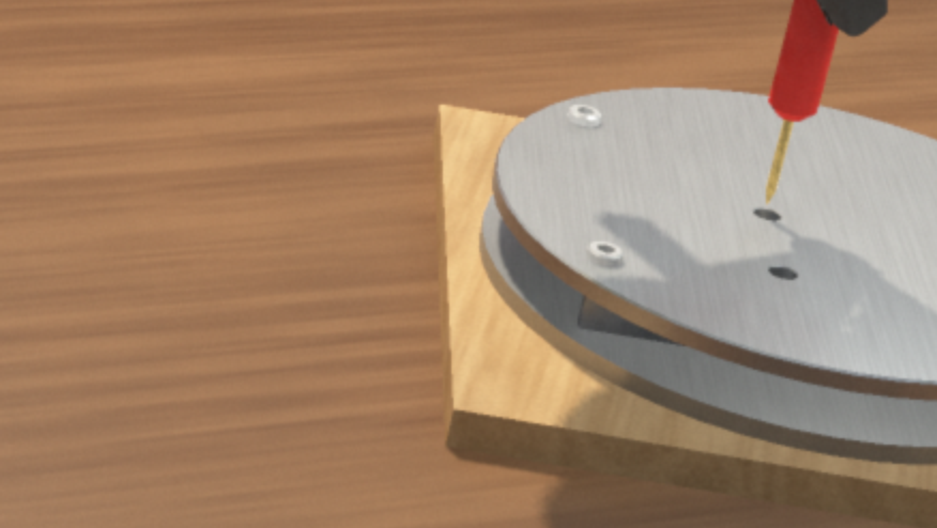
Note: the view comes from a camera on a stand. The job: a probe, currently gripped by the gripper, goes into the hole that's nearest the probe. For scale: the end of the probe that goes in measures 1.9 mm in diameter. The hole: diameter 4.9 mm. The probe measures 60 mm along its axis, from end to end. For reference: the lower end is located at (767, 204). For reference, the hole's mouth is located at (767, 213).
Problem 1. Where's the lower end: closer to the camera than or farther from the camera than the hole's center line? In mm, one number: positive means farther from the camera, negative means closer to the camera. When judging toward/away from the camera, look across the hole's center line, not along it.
-1.2

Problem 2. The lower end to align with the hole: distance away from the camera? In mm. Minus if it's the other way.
+1.2
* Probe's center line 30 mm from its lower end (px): (807, 50)
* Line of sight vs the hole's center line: 67°
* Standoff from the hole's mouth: 2.3 mm
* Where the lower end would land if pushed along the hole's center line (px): (764, 215)
